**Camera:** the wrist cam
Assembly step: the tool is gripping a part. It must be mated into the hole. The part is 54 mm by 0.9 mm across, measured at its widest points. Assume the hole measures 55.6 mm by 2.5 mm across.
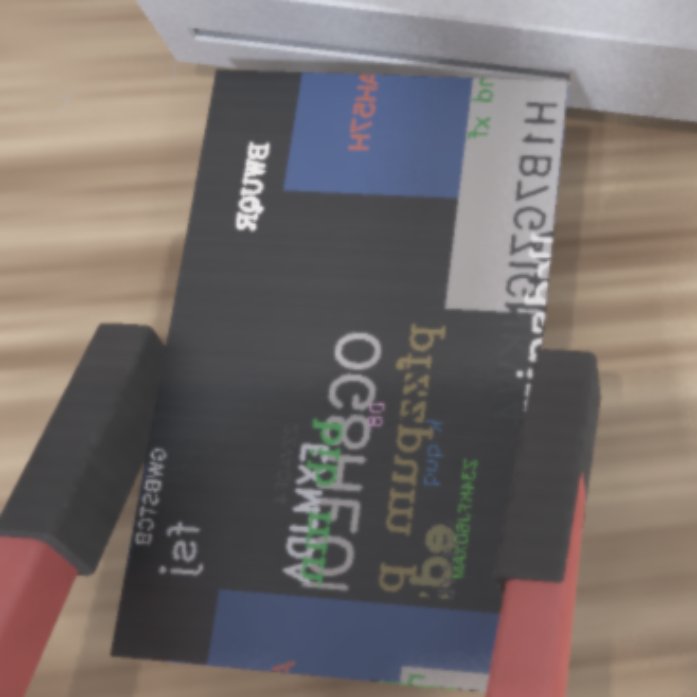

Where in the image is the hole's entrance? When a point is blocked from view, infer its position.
x=382, y=56
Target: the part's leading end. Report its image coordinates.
x=389, y=75
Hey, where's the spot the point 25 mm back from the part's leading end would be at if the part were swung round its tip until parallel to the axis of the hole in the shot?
x=367, y=234
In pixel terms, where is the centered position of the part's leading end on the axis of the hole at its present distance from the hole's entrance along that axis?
x=380, y=75
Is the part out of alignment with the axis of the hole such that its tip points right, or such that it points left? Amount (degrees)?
0°
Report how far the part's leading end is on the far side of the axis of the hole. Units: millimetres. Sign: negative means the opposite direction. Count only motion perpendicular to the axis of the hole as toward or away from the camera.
-0.7
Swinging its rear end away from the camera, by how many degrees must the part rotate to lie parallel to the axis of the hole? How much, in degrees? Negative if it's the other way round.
0
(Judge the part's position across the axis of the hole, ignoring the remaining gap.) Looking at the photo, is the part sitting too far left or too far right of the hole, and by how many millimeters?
Too far right, 1.4 mm
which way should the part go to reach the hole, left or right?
left
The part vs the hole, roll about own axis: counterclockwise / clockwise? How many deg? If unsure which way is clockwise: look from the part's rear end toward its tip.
10° counterclockwise
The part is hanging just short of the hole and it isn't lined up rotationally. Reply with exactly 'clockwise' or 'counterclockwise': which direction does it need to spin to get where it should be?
clockwise
